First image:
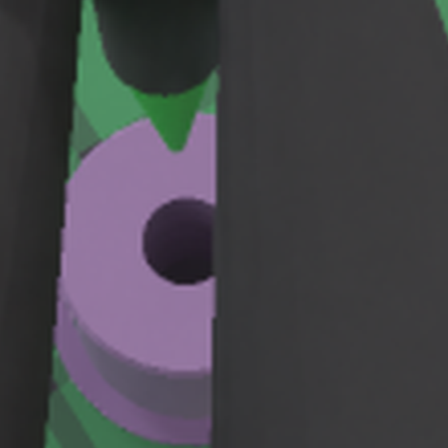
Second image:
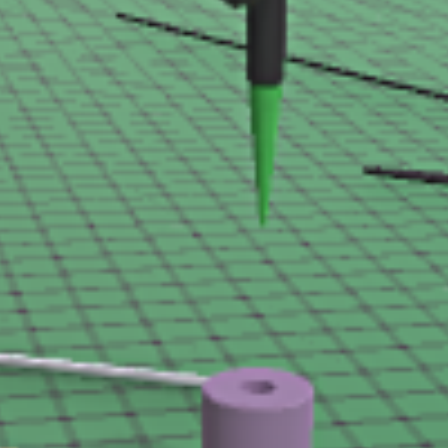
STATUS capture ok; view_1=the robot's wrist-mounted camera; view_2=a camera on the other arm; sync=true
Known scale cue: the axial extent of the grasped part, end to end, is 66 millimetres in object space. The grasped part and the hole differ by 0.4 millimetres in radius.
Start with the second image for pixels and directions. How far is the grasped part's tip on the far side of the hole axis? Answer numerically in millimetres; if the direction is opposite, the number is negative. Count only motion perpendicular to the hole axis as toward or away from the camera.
-0.1
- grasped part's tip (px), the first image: (176, 144)
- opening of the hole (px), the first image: (186, 241)
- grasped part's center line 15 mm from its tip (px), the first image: (168, 81)
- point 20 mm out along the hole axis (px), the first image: (179, 179)
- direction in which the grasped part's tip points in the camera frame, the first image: [0.00, 0.28, 0.96]
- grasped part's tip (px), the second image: (262, 225)
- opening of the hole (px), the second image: (257, 386)
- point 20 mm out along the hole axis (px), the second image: (260, 274)
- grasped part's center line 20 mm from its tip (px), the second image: (265, 103)
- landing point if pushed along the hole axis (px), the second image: (259, 387)
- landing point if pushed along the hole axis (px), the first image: (187, 237)
